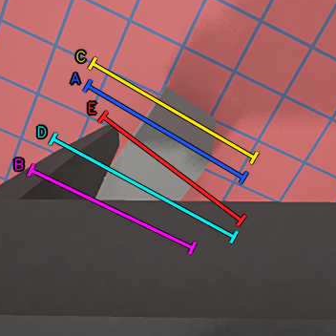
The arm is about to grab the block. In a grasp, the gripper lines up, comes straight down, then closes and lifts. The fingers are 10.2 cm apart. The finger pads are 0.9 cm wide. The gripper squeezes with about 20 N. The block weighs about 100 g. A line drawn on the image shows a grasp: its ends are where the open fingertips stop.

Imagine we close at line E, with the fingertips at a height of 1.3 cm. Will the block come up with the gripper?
Yes.
